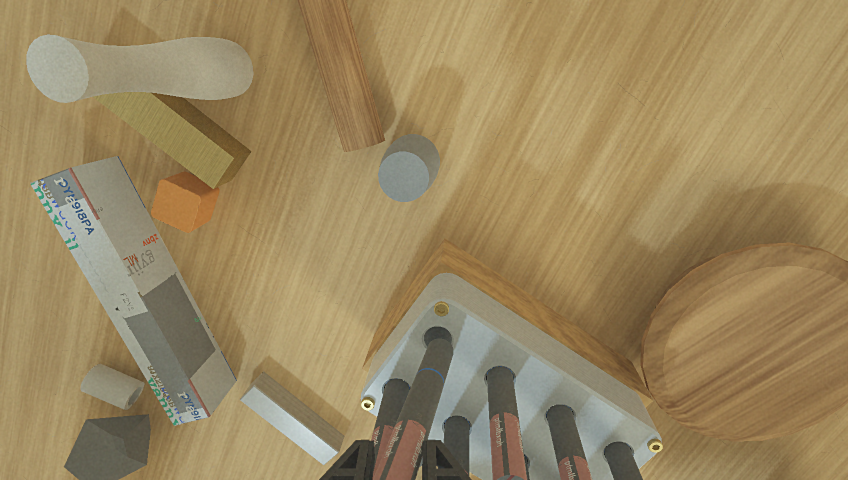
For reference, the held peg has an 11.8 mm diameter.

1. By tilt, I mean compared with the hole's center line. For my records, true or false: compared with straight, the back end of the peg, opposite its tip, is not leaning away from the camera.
True

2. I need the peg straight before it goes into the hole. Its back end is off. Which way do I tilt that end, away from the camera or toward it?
Away from the camera.

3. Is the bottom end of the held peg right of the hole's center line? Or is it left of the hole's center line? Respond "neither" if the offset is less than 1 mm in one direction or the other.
Right

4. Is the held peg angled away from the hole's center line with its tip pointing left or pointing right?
Right

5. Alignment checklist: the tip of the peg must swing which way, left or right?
left

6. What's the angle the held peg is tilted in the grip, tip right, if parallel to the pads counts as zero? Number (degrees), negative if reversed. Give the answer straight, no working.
12

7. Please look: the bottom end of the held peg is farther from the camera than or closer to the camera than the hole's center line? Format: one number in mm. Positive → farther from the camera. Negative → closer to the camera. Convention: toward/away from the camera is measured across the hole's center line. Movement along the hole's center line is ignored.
4.0

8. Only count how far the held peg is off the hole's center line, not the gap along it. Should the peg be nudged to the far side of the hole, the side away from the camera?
No

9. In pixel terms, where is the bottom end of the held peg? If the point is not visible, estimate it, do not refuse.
(440, 350)

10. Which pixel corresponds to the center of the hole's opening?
(437, 339)

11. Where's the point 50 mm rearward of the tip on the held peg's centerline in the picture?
(415, 421)

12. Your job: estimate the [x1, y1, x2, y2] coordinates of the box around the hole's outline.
[423, 327, 451, 352]

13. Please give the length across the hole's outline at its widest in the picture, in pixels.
28 px

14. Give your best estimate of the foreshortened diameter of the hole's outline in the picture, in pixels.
25 px

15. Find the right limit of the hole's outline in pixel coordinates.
(451, 341)

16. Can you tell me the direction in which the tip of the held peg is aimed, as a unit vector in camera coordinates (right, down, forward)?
[0.21, -0.28, 0.94]

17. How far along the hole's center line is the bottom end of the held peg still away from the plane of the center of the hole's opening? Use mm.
1.9 mm

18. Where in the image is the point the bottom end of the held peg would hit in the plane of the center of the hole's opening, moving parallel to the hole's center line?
(440, 348)
